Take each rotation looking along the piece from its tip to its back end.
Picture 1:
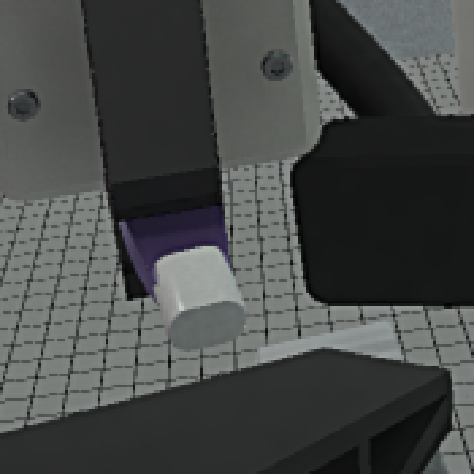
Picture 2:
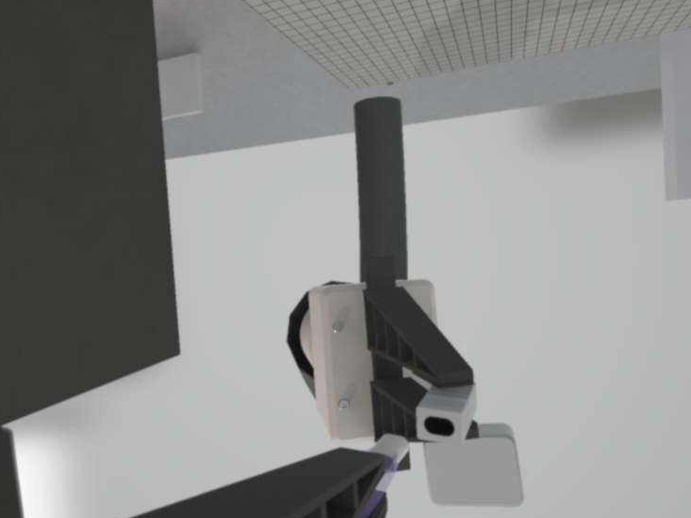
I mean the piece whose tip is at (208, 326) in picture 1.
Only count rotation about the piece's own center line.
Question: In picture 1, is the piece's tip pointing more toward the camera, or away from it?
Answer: Toward
